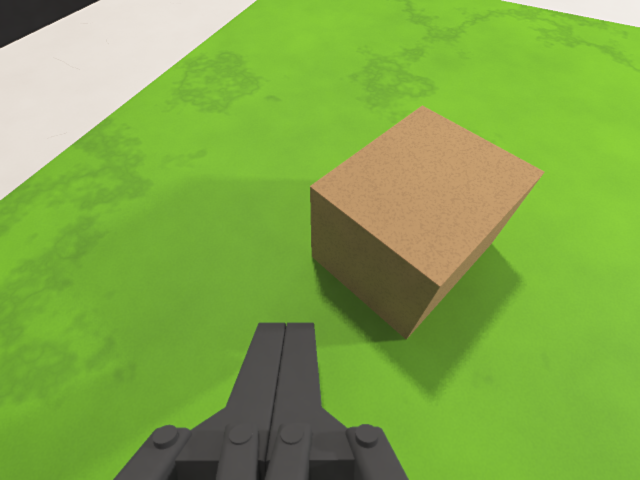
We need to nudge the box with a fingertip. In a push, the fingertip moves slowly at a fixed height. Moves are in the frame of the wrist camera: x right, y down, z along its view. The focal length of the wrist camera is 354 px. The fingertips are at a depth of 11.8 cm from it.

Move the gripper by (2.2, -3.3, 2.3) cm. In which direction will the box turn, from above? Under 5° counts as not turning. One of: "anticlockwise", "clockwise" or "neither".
clockwise
